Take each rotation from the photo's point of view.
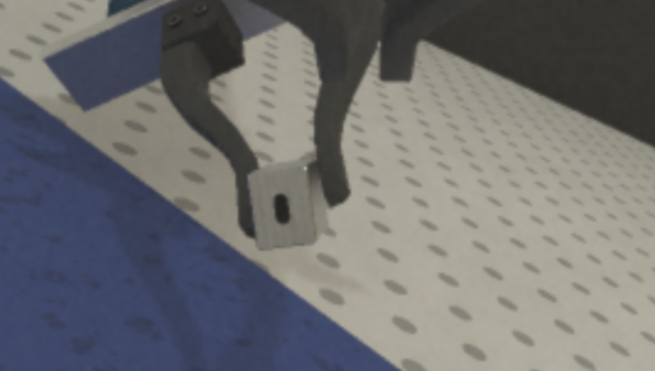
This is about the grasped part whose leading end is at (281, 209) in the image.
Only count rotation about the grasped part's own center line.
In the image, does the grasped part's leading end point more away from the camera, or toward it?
Toward
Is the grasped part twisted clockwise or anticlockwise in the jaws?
Clockwise
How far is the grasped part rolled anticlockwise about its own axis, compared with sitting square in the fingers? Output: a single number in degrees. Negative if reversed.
-15
